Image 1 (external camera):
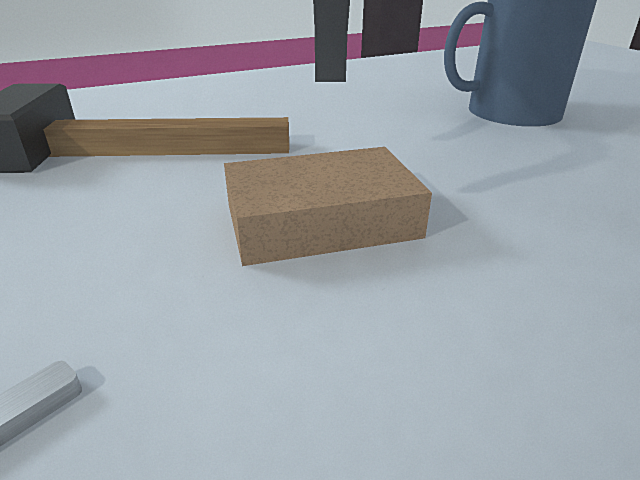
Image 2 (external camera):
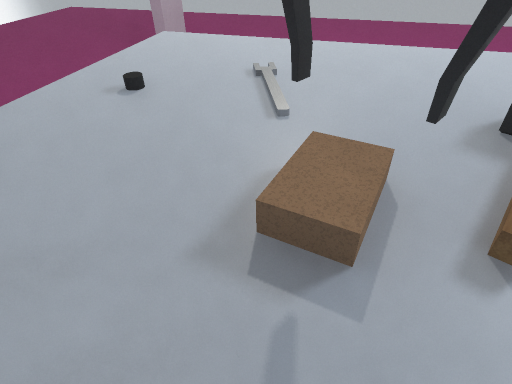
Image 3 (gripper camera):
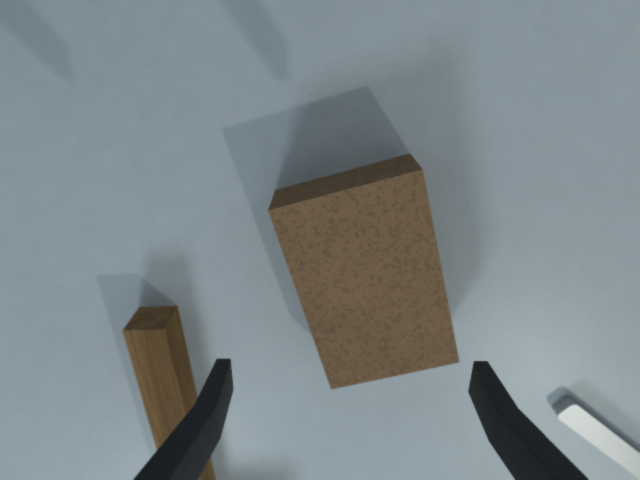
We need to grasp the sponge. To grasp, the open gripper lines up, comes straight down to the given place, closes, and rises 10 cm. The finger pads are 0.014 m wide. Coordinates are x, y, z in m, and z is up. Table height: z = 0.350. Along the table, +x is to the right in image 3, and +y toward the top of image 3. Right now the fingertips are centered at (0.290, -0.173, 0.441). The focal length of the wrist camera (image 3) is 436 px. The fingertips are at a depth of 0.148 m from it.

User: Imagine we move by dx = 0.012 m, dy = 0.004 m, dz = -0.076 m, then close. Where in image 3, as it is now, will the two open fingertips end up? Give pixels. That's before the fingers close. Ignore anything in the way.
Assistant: (284, 263) and (448, 264)

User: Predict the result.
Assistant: It's held firmly, and lifts cleanly.

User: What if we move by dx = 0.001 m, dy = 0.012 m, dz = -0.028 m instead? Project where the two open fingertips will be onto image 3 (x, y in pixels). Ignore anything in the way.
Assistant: (246, 299) and (456, 301)

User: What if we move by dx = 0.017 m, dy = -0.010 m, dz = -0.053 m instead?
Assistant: (293, 311) and (470, 312)
